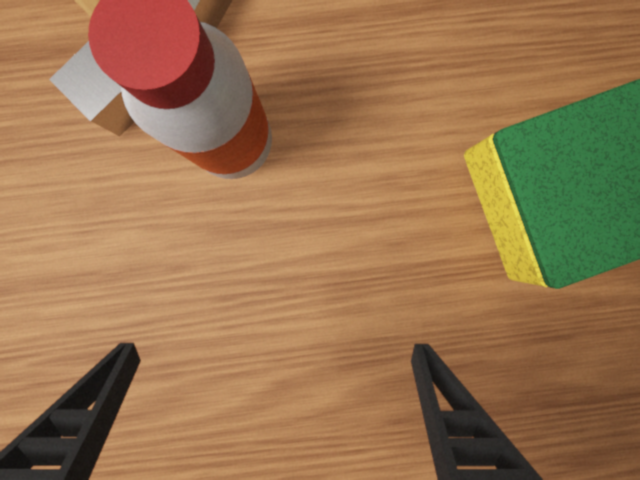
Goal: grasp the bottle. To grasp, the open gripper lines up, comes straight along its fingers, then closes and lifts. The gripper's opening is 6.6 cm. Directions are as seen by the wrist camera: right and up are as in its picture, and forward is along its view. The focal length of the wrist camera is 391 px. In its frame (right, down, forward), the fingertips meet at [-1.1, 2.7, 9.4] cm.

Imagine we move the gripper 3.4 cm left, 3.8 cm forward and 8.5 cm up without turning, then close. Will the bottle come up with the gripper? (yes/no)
yes

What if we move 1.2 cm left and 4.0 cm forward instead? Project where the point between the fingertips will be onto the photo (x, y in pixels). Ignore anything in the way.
[252, 318]

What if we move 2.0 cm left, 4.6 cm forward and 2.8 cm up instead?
[233, 237]
